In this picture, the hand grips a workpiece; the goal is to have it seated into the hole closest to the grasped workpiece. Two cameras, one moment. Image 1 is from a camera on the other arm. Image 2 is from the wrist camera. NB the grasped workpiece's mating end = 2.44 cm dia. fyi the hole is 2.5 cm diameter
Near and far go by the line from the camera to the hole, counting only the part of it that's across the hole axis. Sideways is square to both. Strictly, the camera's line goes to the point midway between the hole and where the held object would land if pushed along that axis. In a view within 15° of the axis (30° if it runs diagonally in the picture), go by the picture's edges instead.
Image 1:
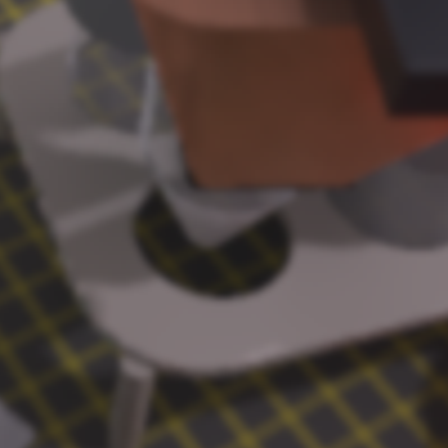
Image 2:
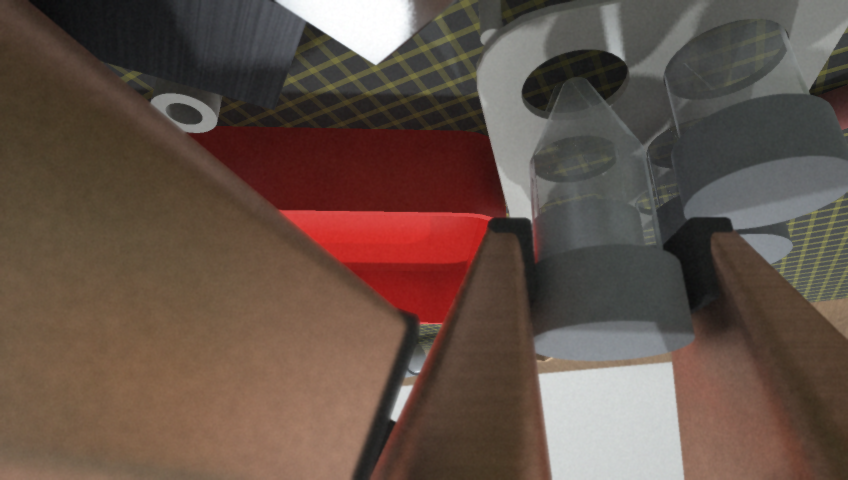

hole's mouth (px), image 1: (213, 230)
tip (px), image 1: (206, 229)
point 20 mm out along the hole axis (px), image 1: (233, 147)
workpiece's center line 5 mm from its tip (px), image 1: (210, 210)
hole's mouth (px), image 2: (574, 88)
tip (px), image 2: (575, 86)
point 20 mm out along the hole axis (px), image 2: (584, 158)
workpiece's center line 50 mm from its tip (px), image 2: (600, 284)
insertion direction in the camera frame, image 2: [0.00, -0.91, 0.41]
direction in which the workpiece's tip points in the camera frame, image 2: [0.03, -0.90, 0.43]
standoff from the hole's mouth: 0.2 mm
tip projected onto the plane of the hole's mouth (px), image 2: (575, 85)
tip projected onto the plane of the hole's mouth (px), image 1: (206, 230)

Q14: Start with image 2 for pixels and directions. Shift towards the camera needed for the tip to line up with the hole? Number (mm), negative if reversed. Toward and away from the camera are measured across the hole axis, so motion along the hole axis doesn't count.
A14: -1.0

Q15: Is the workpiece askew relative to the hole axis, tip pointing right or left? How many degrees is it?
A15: right, 1°

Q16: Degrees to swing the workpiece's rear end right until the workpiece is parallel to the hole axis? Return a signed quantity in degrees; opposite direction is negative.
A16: 1

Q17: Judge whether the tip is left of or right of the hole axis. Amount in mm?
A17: right, 0.3 mm

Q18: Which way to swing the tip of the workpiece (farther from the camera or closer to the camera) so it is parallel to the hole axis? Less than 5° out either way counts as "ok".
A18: ok
